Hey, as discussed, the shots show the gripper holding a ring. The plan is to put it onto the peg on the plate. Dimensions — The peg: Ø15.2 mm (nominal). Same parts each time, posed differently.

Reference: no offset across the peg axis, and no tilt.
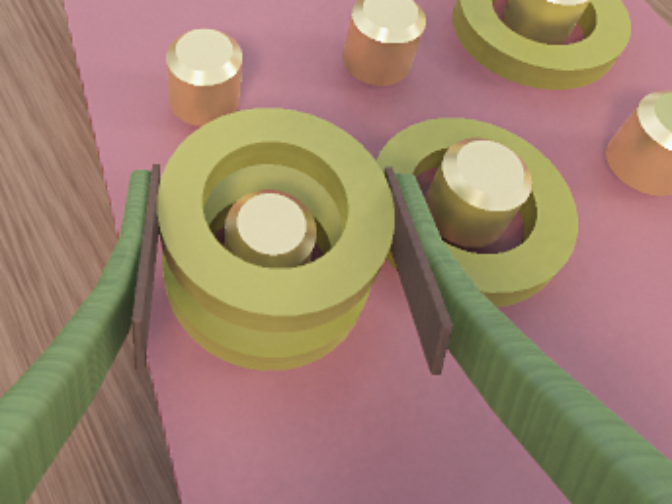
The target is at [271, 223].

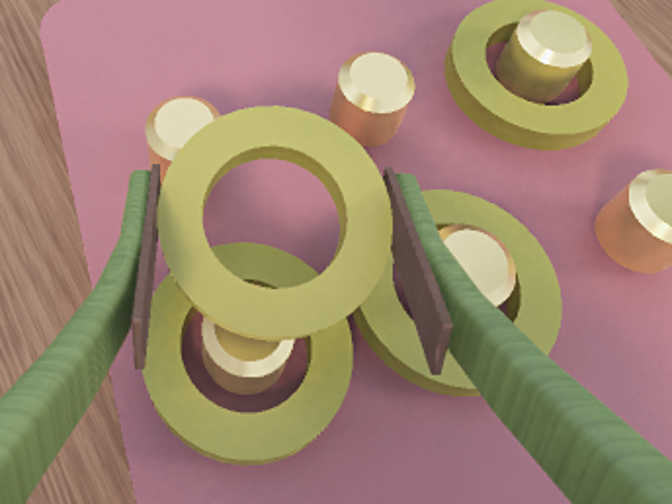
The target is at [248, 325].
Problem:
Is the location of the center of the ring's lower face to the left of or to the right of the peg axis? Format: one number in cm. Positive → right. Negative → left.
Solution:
0.04
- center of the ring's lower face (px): [270, 224]
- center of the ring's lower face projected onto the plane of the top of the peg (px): [268, 237]
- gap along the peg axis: 0.58 cm

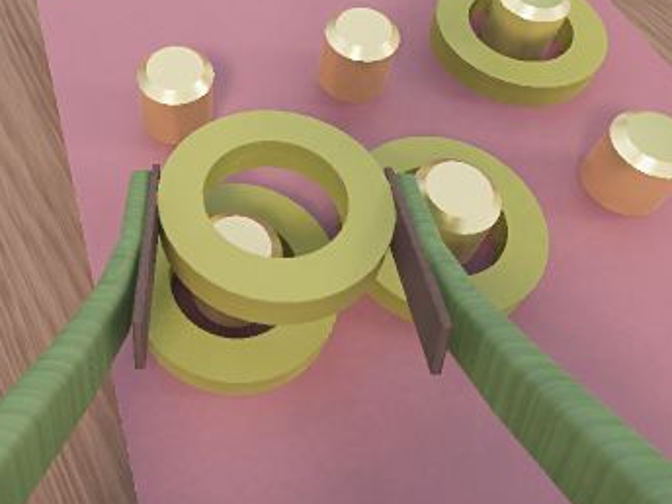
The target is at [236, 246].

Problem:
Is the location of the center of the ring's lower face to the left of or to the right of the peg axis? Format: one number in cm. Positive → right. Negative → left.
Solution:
0.51
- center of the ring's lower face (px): [271, 221]
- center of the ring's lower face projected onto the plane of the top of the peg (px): [270, 227]
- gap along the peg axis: 0.23 cm

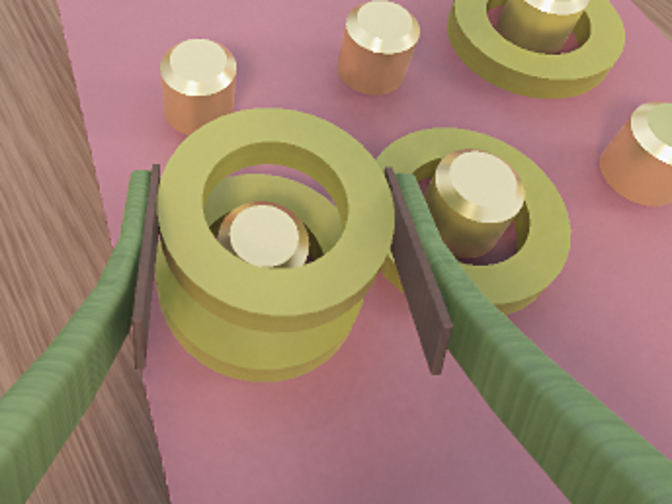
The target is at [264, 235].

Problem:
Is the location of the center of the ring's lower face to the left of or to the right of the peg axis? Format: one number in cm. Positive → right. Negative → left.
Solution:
0.09
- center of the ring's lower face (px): [271, 222]
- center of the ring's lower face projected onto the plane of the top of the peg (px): [270, 227]
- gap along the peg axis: 0.15 cm

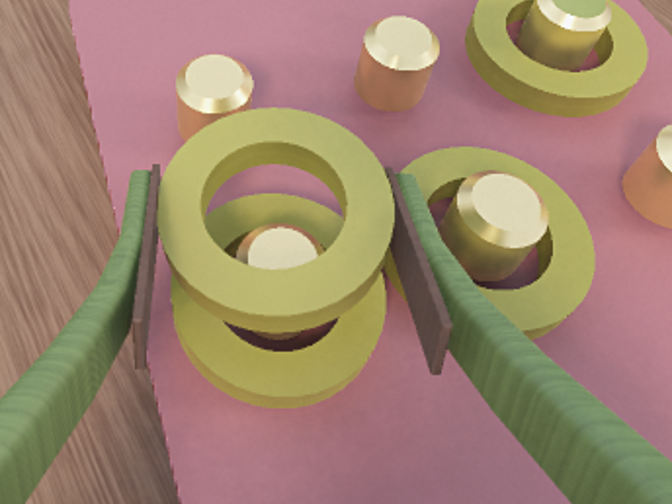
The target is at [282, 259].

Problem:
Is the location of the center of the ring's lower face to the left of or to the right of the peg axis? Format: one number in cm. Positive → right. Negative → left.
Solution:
-0.25
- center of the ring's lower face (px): [273, 222]
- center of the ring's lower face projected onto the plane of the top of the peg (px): [272, 228]
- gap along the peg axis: 0.18 cm

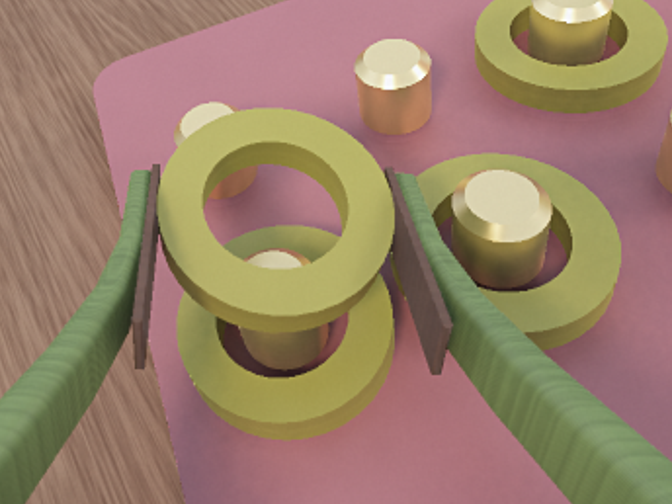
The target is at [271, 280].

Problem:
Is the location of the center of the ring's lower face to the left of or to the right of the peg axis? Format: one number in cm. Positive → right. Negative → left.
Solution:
0.26
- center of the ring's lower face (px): [271, 222]
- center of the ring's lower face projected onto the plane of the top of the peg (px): [276, 240]
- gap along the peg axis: 0.51 cm

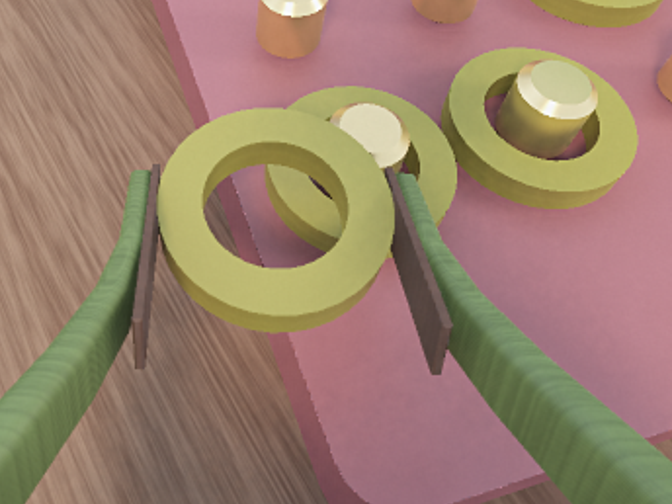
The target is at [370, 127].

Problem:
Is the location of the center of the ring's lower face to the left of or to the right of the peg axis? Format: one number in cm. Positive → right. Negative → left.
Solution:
-1.26
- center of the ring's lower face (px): [271, 222]
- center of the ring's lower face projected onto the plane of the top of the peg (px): [270, 230]
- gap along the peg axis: 0.28 cm
